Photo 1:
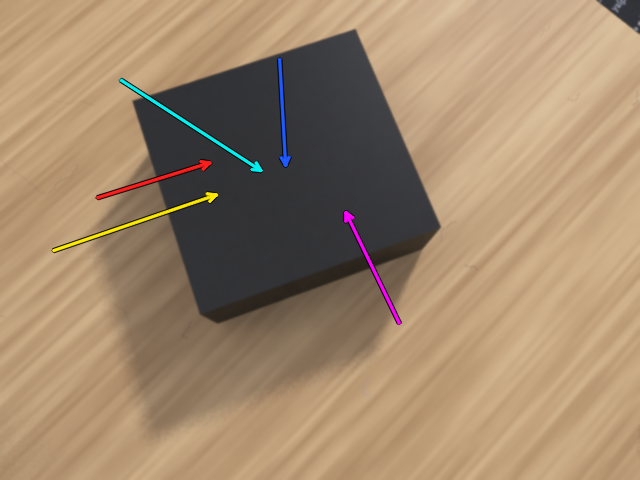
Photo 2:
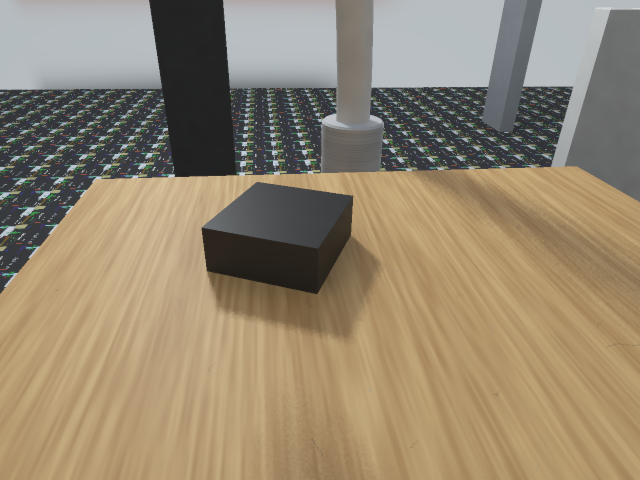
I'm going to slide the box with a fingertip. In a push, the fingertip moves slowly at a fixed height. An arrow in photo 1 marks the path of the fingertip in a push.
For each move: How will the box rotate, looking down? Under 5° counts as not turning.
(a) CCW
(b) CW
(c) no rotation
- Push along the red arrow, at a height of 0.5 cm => b
